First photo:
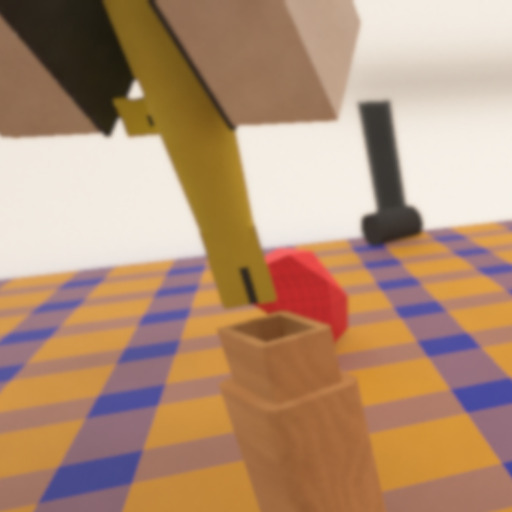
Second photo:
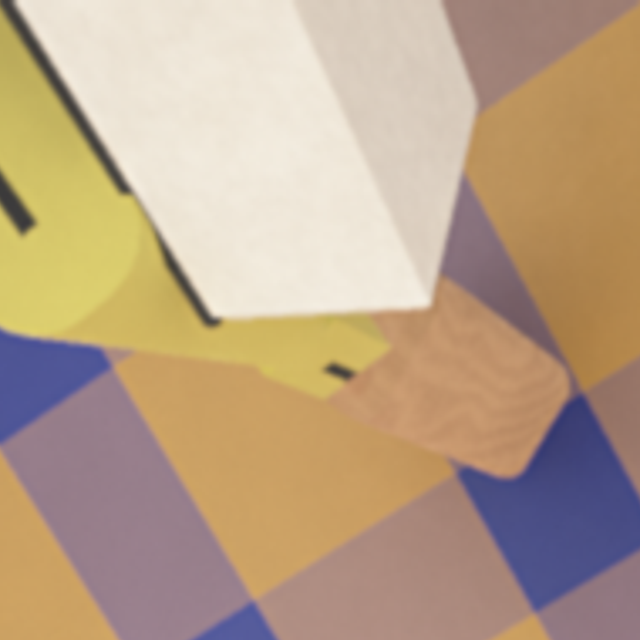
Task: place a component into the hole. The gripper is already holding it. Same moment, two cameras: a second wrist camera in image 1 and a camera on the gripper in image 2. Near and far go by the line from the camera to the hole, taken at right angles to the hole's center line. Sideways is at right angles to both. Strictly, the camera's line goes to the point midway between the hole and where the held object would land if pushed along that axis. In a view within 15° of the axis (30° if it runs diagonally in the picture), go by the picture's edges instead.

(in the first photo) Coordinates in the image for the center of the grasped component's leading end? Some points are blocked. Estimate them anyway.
(248, 298)

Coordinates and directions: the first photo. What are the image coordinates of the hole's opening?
(273, 327)

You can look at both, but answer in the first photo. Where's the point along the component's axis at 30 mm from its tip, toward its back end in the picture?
(173, 49)

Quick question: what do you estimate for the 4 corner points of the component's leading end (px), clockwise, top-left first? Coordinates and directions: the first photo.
(222, 295), (269, 287), (275, 300), (224, 309)

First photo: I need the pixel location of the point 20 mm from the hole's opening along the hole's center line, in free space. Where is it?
(229, 170)

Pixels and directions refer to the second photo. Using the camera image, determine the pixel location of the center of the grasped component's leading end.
(319, 314)

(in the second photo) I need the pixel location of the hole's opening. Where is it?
(274, 270)

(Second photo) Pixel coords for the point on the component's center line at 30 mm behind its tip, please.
(75, 187)

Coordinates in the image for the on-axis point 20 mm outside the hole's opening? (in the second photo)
(115, 182)

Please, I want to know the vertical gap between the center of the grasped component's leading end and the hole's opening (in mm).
3.1 mm

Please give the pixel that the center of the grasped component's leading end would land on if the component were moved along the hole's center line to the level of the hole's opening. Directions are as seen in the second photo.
(338, 324)

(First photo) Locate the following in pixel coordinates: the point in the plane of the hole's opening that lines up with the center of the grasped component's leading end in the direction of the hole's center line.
(254, 319)

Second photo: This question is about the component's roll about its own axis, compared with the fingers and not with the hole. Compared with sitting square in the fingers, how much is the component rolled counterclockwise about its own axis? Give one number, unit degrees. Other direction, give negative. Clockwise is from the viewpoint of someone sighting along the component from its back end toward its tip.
31

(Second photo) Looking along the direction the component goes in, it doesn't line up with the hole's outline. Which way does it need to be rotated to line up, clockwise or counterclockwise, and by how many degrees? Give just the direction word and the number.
counterclockwise 21

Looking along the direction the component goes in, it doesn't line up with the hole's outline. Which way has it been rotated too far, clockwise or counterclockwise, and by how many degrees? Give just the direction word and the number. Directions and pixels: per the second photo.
clockwise 21

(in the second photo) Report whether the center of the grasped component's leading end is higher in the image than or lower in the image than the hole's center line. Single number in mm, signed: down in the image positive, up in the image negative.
1.4

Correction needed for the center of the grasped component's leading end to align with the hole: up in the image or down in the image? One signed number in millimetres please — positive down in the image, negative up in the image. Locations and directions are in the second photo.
-1.4

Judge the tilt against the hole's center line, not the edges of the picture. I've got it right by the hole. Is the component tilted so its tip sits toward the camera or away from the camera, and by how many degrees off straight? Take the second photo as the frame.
Tip away from the camera, 2°

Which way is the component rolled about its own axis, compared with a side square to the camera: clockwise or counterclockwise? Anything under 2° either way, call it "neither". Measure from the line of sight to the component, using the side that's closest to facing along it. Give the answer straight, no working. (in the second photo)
clockwise

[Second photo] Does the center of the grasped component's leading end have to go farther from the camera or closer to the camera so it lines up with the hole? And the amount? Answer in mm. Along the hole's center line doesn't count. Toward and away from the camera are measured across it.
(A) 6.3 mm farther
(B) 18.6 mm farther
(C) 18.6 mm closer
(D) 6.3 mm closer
A
